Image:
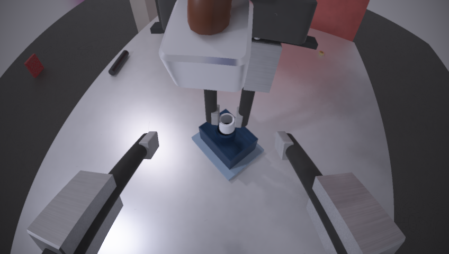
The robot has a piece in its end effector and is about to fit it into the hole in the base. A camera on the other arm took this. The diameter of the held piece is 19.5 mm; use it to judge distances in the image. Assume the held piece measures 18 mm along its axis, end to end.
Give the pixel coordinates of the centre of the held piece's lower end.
(227, 127)

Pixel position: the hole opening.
(225, 128)

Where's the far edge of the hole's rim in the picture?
(225, 121)

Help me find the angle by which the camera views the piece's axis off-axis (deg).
33.0

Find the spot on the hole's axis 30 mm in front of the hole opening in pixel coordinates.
(226, 114)

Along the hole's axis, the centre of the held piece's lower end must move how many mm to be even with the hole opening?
2.2 mm

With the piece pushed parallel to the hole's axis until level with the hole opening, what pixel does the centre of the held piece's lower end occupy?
(227, 128)

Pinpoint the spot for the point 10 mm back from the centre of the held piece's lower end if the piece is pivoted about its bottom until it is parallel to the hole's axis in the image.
(227, 123)

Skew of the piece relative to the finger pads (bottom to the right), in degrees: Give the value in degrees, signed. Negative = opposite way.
3.8
